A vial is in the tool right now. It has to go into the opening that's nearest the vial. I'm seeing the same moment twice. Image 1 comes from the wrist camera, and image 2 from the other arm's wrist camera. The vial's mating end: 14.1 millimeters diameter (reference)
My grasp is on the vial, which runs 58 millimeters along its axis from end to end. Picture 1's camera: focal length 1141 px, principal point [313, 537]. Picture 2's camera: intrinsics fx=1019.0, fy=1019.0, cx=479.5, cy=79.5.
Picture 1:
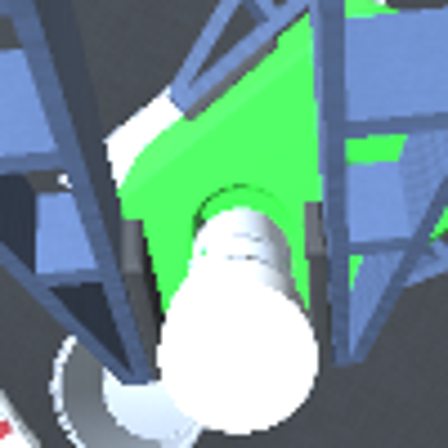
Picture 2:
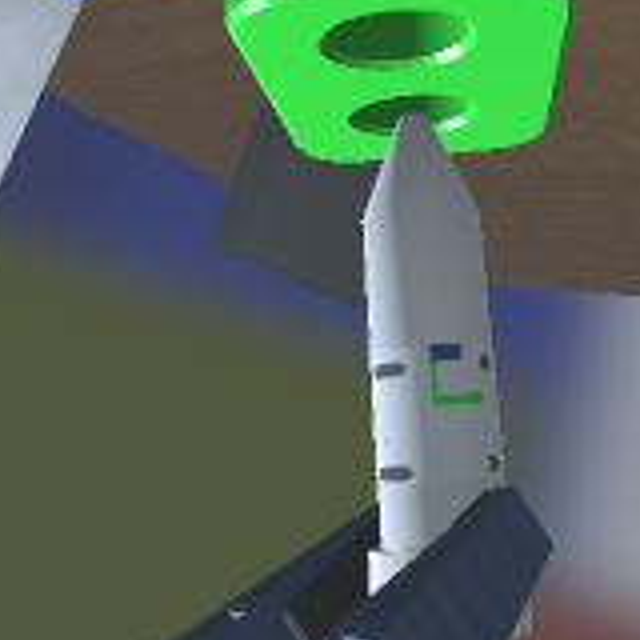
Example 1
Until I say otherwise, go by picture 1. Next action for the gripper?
It's lined up and straight, so guide it straight in.
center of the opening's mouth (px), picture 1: [243, 239]
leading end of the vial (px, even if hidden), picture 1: [243, 239]
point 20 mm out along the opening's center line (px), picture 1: [241, 272]
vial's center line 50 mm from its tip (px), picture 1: [239, 337]
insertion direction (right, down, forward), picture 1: [-0.05, -0.46, 0.89]
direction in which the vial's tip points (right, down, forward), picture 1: [-0.05, -0.46, 0.89]
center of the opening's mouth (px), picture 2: [413, 116]
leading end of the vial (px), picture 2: [413, 117]
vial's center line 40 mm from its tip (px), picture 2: [439, 456]
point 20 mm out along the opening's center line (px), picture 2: [426, 276]
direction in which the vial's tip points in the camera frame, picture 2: [-0.10, -0.94, 0.34]
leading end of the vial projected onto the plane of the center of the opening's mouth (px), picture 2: [413, 116]
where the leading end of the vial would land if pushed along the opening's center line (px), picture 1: [243, 238]

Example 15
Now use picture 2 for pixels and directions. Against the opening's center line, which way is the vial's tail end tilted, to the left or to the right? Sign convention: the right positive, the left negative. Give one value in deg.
0

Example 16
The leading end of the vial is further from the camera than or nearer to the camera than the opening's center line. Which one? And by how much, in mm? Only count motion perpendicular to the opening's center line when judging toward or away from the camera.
nearer, 0.1 mm
